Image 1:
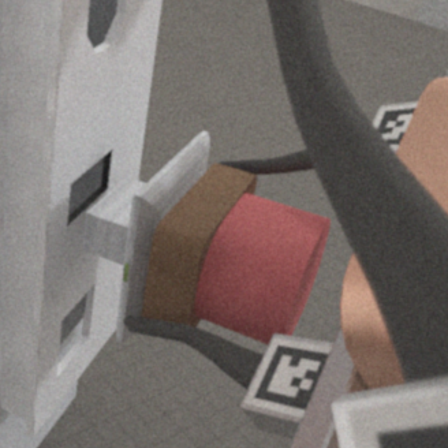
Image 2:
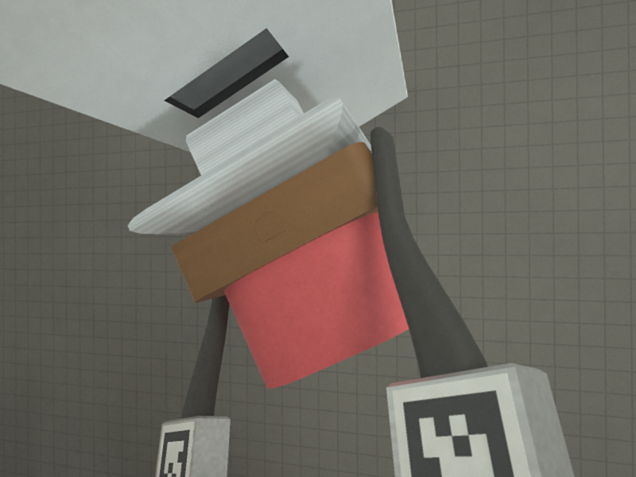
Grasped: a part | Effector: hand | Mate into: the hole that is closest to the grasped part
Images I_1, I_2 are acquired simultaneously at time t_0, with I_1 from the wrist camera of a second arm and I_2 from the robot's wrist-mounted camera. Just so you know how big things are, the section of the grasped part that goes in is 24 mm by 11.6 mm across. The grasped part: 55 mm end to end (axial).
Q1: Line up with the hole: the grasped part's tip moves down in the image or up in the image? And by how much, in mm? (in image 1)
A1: 5.5 mm up

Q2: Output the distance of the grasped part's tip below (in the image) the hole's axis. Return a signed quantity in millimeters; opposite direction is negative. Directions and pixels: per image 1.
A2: 5.5

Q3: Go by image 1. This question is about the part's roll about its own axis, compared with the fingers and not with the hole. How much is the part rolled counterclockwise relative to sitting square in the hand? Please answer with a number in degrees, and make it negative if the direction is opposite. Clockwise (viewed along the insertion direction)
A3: -27

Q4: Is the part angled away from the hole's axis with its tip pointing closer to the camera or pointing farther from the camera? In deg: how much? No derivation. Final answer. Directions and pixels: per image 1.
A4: 1° farther

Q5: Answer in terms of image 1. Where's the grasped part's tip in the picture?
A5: (104, 212)

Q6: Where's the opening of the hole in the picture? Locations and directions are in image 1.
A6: (90, 186)

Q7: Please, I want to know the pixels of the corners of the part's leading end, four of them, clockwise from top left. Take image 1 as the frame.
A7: (86, 212), (124, 178), (120, 211), (83, 248)

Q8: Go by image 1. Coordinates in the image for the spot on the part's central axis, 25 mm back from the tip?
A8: (190, 241)

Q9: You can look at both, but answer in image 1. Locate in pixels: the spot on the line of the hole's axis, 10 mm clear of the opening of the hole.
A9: (123, 197)

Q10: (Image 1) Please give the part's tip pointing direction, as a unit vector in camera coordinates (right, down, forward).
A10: [-0.86, -0.28, 0.42]

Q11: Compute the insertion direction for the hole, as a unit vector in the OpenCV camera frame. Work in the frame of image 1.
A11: [-0.87, -0.27, 0.40]

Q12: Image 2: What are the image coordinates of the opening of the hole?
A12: (228, 77)

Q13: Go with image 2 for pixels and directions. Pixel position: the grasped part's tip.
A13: (241, 115)

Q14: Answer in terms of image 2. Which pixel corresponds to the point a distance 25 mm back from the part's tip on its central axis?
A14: (288, 215)

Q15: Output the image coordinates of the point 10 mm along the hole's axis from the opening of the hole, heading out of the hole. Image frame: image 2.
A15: (249, 117)

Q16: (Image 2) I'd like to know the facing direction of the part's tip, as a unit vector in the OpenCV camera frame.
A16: [-0.43, -0.89, 0.12]

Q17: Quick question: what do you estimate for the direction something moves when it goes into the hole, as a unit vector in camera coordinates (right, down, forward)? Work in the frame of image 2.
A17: [-0.45, -0.88, 0.12]

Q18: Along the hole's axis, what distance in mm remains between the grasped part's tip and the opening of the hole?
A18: 6.1 mm

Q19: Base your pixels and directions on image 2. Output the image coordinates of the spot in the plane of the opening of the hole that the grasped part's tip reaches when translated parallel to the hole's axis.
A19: (229, 92)

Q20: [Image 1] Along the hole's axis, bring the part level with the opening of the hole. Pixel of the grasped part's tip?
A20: (84, 205)
